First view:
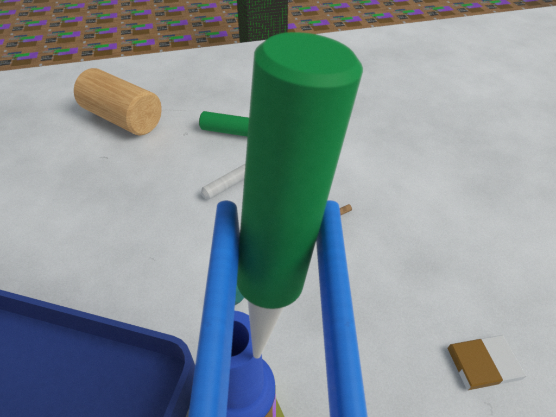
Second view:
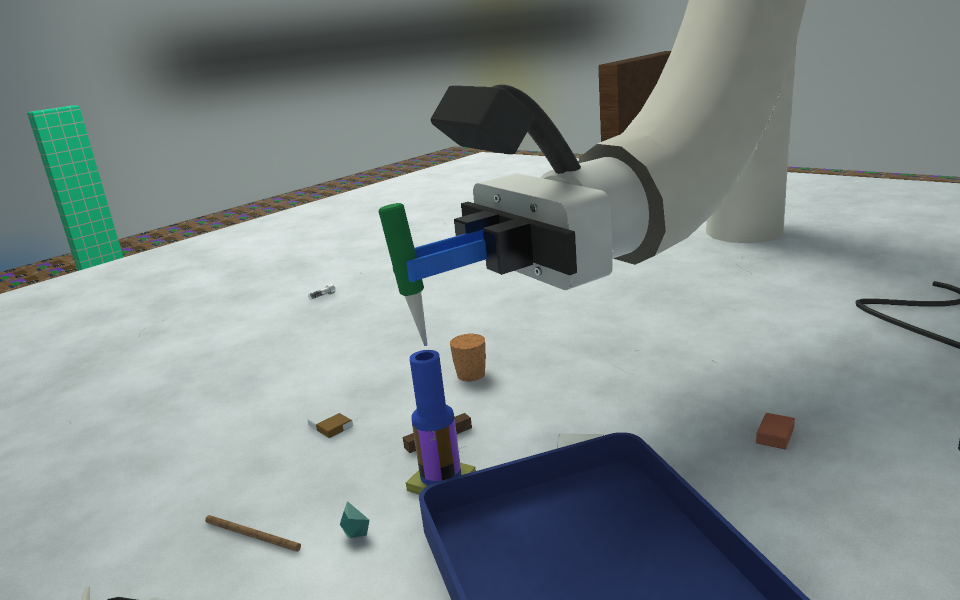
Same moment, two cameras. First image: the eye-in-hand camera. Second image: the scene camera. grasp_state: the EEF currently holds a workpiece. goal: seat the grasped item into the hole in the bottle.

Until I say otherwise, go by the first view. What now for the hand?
Tilt the workpiece's top 7° left and 2° towards the camera, pivoting on its tip. Move the workpiece 6.0 mm left and 6.5 mm away from the camera. Then slide it straight in.
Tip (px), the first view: [256, 354]
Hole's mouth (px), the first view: [230, 338]
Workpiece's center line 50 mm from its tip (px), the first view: [282, 210]
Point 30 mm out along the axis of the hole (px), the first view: [217, 273]
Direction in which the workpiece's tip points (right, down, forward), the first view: [-0.12, 0.71, 0.69]
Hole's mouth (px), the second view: [424, 356]
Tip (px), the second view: [425, 345]
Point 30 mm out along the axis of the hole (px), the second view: [416, 302]
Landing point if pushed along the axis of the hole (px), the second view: [426, 348]
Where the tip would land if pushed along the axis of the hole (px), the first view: [257, 358]
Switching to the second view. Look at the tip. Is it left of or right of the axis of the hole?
Right
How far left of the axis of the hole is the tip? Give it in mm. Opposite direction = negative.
-1.6
